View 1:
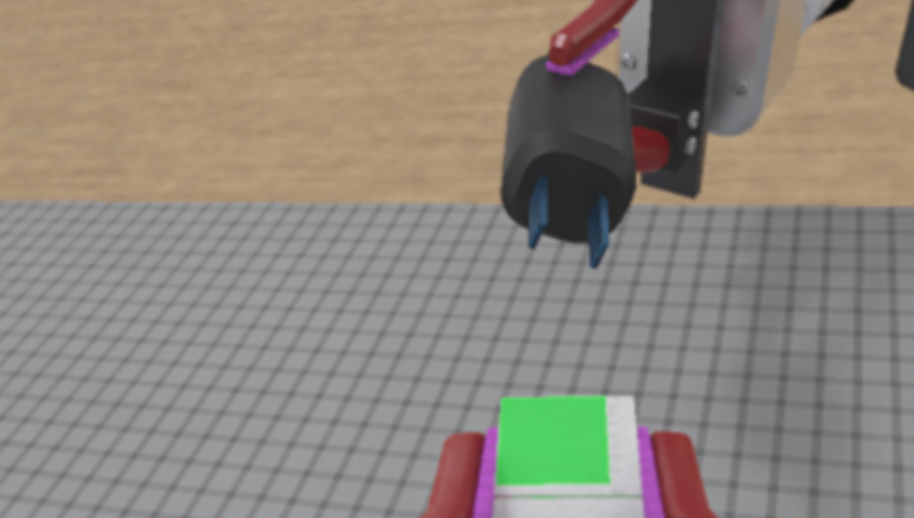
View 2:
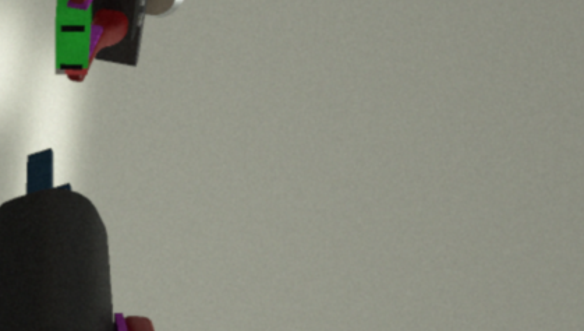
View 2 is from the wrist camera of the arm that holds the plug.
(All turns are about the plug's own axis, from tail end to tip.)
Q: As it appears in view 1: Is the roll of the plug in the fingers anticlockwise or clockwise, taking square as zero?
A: Clockwise
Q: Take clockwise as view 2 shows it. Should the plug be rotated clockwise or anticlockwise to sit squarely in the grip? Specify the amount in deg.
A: Clockwise, 22°
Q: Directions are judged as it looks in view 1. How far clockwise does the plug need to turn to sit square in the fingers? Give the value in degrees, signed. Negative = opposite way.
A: -22
